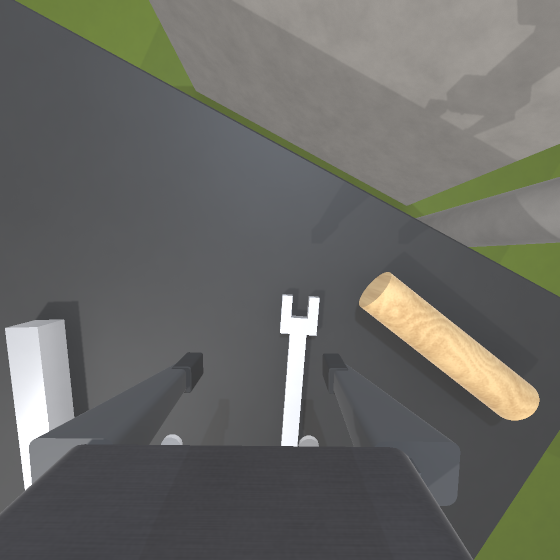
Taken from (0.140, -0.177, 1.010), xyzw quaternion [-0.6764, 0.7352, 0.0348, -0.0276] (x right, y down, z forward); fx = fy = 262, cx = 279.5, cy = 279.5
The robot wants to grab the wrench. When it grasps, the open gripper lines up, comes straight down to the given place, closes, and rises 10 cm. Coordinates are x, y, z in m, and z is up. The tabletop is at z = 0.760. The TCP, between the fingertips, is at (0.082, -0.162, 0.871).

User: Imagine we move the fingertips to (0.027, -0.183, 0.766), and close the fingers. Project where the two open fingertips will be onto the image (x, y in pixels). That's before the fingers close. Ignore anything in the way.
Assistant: (264, 372) and (331, 372)

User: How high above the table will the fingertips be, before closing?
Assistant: 0.006 m

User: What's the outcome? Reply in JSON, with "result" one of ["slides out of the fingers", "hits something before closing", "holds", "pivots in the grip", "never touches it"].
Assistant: {"result": "holds"}
